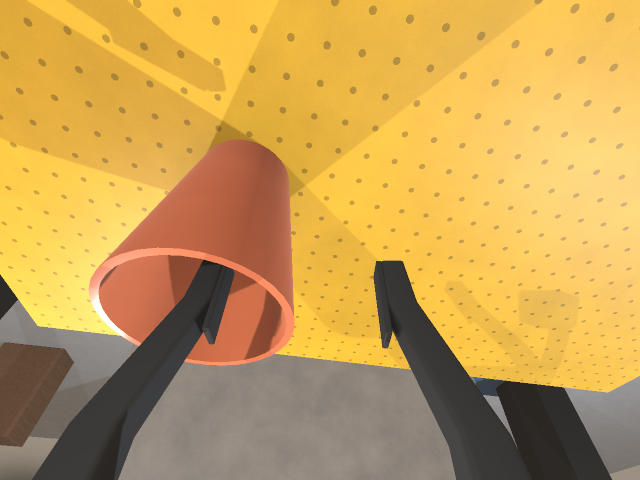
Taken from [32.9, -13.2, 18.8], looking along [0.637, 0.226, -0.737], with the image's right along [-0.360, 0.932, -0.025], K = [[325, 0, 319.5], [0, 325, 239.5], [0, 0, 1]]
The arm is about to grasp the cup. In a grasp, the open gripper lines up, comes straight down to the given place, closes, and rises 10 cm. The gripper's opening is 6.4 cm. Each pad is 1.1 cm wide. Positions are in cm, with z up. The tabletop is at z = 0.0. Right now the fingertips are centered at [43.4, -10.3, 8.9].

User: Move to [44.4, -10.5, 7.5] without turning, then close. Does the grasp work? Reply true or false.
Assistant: true
